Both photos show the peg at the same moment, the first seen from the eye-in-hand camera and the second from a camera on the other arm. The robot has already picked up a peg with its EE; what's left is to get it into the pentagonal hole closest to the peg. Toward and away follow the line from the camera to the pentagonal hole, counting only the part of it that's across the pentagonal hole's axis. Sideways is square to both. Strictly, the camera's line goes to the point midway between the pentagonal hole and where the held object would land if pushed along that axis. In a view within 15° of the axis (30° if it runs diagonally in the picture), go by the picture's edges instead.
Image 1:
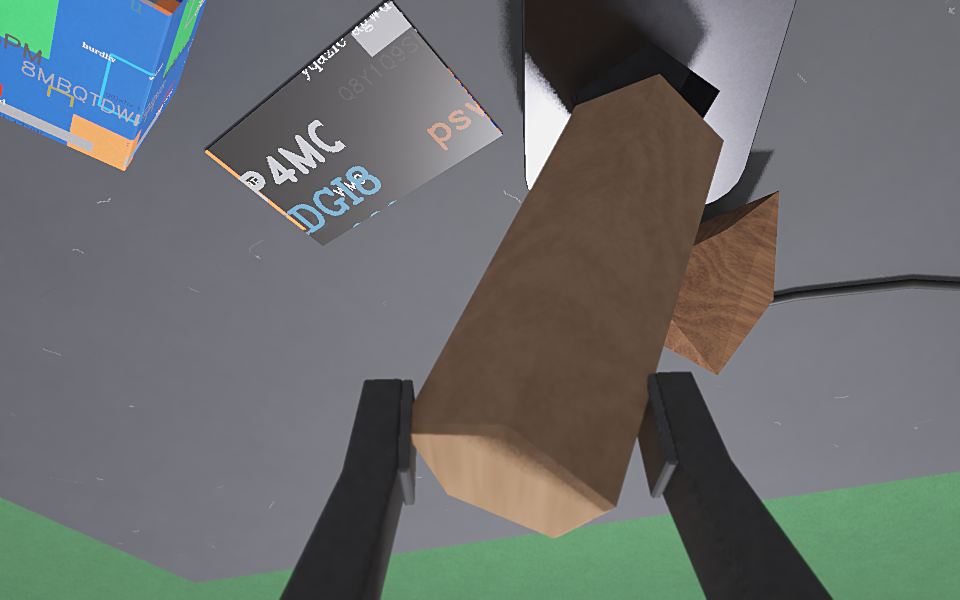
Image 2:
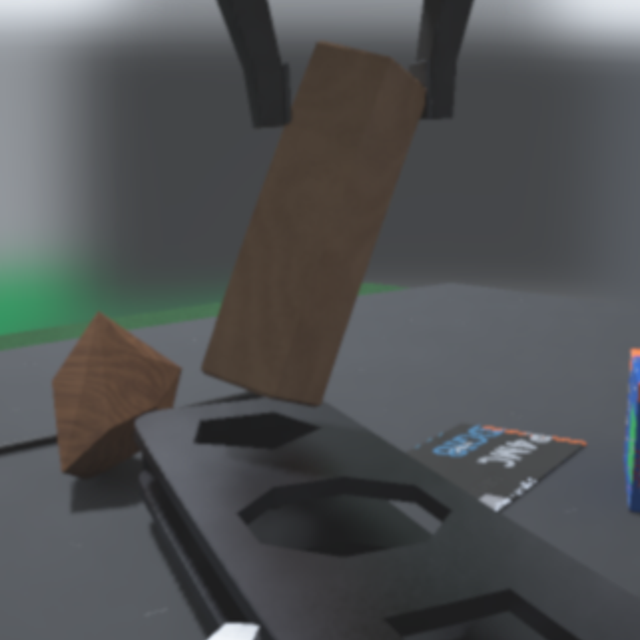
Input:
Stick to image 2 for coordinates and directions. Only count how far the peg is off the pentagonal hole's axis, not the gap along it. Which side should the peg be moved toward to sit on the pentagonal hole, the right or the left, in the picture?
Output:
left

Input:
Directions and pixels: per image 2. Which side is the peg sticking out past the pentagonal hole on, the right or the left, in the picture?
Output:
right

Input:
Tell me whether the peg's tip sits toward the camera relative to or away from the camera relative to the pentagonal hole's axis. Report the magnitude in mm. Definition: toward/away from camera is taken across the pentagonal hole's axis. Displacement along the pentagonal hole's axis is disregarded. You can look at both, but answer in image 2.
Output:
Toward, 0.6 mm

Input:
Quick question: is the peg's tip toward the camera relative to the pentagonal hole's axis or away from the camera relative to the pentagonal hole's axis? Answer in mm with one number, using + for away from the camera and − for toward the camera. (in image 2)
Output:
-0.6

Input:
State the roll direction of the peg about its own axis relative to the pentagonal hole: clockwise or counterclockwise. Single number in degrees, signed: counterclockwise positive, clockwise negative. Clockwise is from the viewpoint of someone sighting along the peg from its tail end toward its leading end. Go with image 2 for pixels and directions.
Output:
-4

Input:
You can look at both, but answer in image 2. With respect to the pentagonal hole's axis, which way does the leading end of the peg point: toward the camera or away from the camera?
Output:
Toward

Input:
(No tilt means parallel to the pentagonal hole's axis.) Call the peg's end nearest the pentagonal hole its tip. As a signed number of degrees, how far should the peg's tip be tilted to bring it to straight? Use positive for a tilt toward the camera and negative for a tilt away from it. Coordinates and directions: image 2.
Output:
-8°

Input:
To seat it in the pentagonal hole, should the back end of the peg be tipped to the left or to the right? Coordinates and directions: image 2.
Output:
left

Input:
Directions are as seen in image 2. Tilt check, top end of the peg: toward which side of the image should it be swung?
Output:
Left
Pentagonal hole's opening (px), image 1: (641, 115)
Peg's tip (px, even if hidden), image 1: (644, 139)
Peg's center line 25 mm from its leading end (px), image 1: (617, 204)
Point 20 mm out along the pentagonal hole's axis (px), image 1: (653, 161)
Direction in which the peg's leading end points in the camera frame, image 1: [0.39, -0.73, 0.56]
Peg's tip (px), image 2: (255, 388)
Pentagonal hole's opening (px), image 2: (252, 429)
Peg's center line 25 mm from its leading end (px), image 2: (283, 302)
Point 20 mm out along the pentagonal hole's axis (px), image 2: (250, 360)
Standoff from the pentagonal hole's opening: 12.3 mm
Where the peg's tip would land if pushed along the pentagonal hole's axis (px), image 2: (257, 430)
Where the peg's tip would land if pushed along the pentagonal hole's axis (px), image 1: (637, 112)

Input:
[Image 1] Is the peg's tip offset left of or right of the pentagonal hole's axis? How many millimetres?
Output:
Left, 0.8 mm

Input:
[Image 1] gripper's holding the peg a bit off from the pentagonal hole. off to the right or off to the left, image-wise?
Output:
to the left
